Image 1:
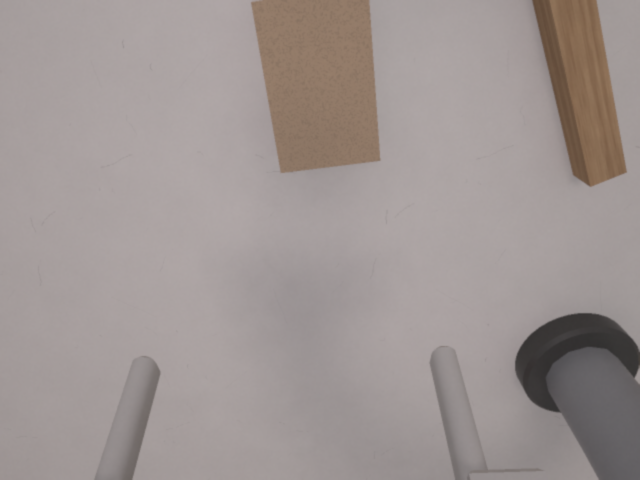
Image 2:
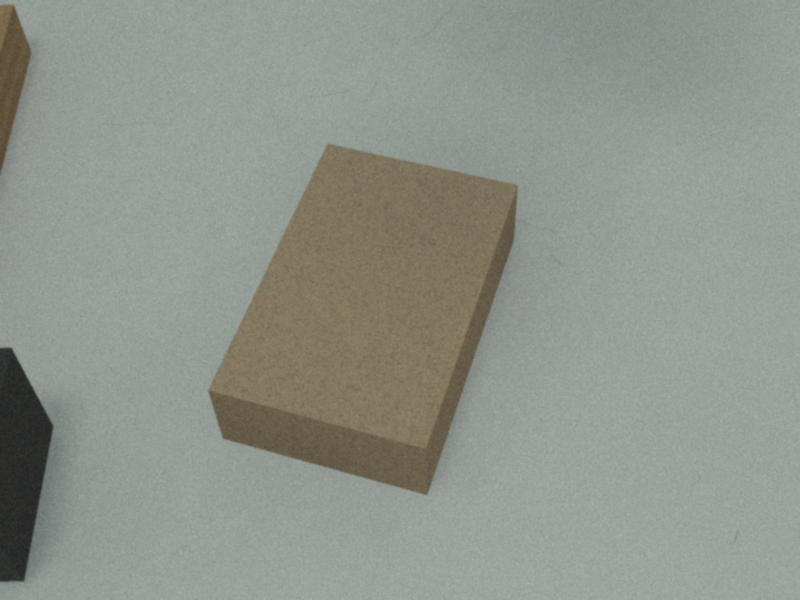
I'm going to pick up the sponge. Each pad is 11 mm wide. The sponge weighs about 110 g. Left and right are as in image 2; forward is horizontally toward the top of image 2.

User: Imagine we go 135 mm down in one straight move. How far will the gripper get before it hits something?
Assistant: All the way
